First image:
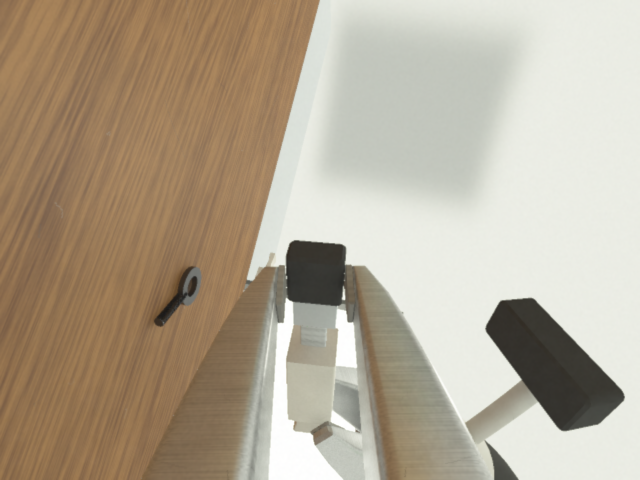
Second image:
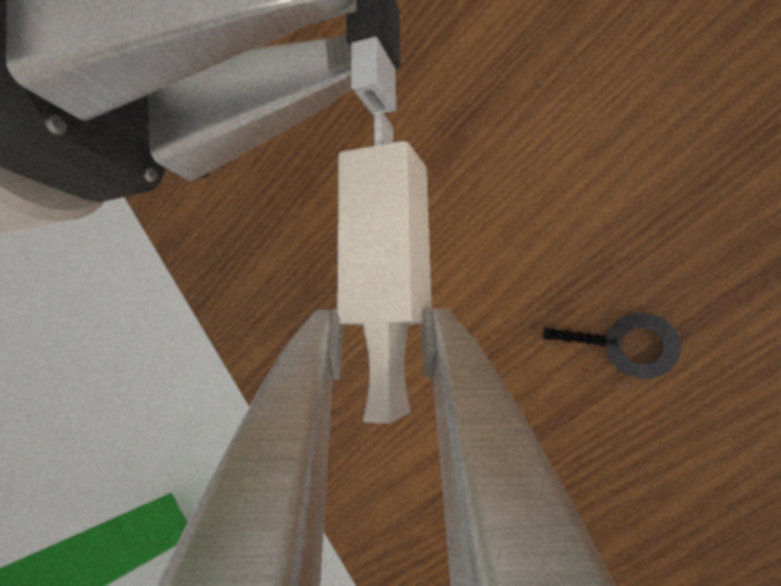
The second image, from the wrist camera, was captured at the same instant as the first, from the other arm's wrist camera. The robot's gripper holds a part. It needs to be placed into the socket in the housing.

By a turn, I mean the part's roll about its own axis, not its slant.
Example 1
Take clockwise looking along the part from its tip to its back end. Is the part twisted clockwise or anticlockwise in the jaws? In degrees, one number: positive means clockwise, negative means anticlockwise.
21
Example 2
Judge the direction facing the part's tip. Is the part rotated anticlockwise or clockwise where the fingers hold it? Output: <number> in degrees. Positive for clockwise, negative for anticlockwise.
21
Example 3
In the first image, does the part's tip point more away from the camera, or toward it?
toward
